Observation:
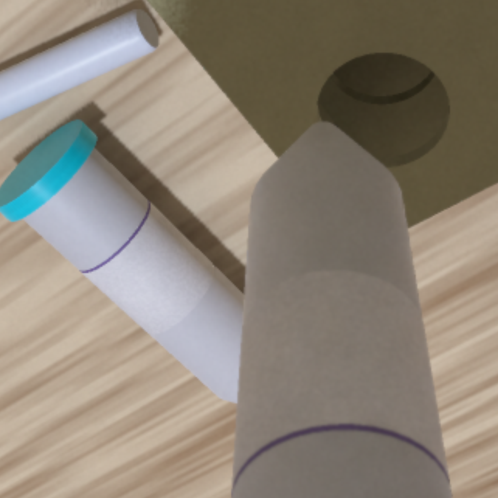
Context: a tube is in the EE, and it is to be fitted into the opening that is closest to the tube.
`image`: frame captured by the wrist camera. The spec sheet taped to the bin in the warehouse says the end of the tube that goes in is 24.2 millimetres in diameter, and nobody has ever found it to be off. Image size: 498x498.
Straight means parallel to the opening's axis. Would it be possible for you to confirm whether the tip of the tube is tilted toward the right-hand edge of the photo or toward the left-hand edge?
It is tilted toward the left-hand edge.
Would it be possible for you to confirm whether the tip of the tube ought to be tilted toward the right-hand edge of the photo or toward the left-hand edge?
It ought to be tilted toward the right-hand edge.
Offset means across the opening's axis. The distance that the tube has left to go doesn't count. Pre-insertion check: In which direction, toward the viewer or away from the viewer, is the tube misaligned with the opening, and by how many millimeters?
Toward the viewer, 2 mm
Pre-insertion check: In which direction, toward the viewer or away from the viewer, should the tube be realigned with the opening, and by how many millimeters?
Away from the viewer, 2 mm
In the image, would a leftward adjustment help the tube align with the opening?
No
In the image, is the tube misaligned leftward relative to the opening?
Yes
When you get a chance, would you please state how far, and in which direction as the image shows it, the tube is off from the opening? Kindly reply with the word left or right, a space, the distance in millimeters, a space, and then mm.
left 11 mm
